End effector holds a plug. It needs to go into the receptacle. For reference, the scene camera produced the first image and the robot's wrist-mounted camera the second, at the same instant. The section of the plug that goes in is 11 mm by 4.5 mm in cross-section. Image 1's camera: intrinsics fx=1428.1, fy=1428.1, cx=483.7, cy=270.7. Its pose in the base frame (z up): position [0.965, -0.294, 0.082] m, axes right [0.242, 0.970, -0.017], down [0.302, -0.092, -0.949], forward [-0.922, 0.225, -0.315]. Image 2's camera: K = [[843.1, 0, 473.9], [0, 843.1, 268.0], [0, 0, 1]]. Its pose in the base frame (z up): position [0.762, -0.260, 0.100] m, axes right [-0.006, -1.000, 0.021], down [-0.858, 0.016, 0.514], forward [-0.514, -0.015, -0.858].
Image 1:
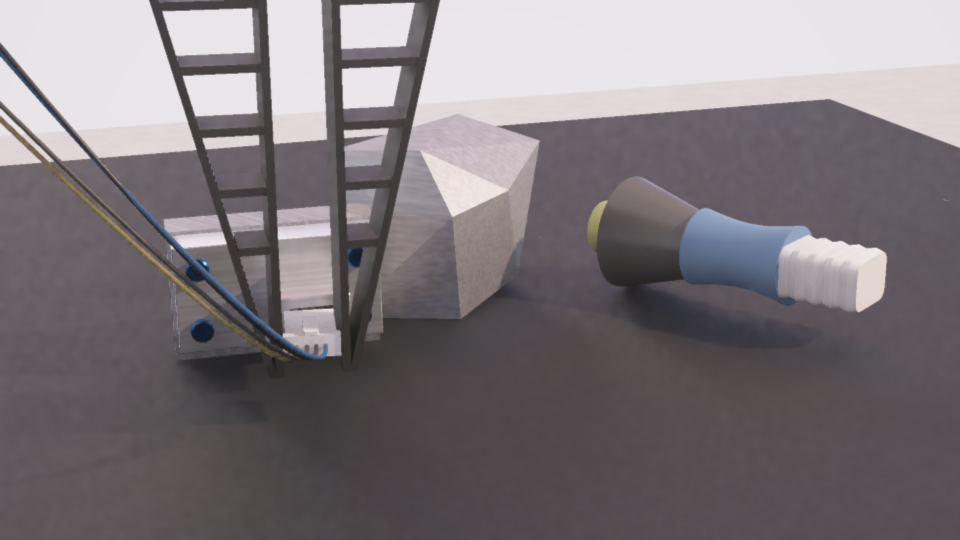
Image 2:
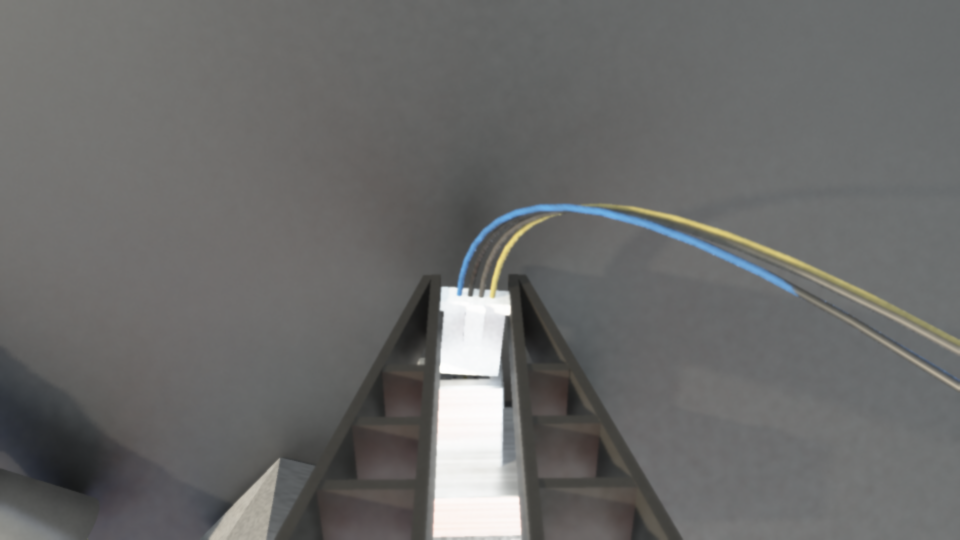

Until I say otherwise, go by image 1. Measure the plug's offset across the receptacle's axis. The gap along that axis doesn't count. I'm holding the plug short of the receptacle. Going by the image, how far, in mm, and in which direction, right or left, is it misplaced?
2 mm, left

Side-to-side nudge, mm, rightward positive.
2 mm

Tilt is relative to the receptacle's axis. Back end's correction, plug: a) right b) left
a

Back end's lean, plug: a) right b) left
b
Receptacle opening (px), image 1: [315, 316]
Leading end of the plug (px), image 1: [308, 318]
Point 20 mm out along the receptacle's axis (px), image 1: [328, 348]
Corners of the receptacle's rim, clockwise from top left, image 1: [289, 309], [340, 304], [341, 324], [291, 329]
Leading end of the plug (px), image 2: [468, 368]
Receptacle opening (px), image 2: [459, 371]
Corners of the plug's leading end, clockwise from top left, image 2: [439, 359], [497, 363], [497, 377], [439, 373]
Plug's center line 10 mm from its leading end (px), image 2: [472, 324]
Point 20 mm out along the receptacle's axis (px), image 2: [458, 282]
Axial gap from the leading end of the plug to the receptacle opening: 1 mm
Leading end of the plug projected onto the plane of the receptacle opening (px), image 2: [468, 371]
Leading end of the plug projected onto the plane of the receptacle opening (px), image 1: [308, 317]
